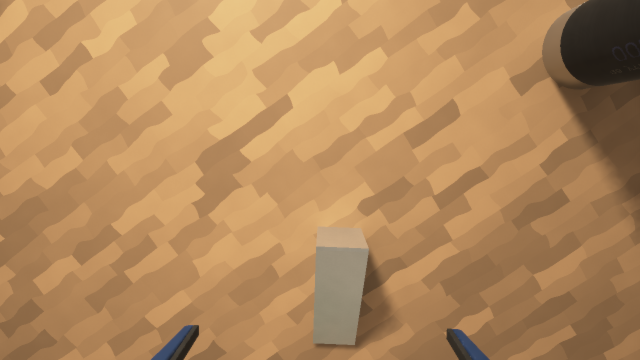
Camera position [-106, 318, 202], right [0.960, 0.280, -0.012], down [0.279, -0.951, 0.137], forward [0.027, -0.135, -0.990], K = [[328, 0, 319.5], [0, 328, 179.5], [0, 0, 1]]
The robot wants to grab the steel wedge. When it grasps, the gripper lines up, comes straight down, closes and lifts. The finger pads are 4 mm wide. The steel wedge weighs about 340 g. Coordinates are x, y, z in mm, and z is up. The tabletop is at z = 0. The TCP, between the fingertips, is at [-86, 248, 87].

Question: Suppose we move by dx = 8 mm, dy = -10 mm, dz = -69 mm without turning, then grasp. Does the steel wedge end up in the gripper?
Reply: Yes
